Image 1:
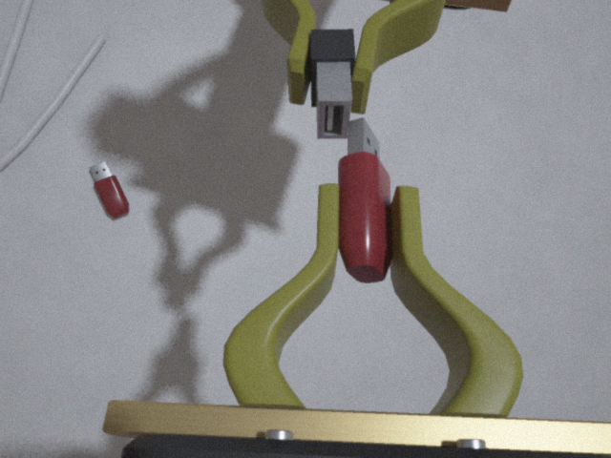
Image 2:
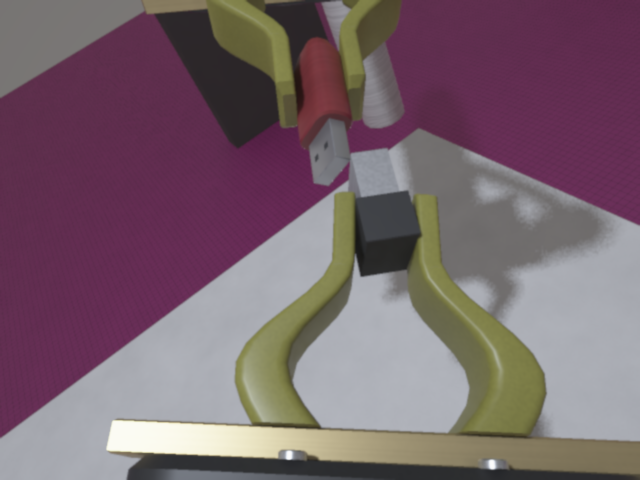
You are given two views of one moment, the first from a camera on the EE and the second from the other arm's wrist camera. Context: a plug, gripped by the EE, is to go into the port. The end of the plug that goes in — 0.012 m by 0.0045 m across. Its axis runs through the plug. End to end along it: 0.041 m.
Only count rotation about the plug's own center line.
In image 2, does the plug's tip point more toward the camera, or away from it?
toward

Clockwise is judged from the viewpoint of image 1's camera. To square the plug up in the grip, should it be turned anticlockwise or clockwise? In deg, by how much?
clockwise, 27.1 degrees

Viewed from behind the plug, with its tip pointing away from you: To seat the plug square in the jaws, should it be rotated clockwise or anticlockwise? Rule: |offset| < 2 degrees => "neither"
clockwise

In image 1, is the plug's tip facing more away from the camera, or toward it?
away
